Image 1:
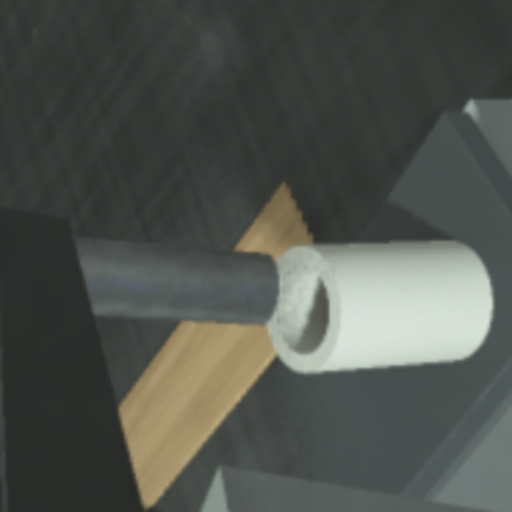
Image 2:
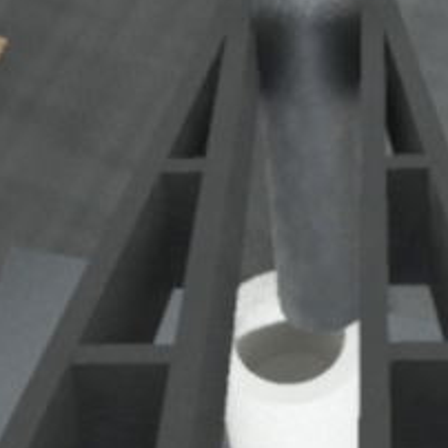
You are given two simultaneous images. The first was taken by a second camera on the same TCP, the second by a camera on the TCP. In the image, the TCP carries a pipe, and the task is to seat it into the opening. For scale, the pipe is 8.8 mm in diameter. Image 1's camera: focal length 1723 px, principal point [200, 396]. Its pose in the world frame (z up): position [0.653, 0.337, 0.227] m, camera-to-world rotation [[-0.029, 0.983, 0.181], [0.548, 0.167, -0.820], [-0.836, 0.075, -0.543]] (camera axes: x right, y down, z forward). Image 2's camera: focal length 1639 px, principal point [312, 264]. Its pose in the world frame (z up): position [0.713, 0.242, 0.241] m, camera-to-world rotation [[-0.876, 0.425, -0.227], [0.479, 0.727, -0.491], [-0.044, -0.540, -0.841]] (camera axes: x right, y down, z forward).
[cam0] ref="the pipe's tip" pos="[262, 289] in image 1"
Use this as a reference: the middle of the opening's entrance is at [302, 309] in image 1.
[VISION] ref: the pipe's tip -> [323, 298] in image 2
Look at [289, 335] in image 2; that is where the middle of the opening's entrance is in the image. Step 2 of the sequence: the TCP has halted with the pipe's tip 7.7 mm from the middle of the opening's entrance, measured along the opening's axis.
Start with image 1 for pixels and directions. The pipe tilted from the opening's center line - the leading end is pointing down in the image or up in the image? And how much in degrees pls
down, 6 deg
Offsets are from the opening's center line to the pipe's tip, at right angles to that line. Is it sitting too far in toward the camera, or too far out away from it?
Too far in toward the camera
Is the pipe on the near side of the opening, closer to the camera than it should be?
Yes
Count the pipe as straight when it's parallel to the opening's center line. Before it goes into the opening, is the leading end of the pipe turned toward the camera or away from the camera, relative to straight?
toward
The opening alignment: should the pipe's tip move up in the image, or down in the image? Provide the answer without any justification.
down
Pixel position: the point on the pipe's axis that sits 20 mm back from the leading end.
[109, 278]
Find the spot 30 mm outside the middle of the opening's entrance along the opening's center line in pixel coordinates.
[93, 321]
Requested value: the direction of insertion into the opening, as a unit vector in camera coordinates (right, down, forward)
[0.84, -0.07, 0.54]
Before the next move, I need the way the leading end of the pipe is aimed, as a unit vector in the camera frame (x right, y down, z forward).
[0.91, 0.04, 0.42]
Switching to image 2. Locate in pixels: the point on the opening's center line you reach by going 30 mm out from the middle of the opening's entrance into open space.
[269, 160]
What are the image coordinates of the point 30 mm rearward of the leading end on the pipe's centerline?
[310, 59]
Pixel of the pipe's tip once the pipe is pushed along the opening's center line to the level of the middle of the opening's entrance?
[326, 338]
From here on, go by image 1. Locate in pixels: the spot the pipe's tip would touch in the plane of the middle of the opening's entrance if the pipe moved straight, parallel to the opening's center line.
[313, 286]
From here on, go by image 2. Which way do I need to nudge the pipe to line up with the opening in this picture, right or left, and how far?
Left, 4 mm
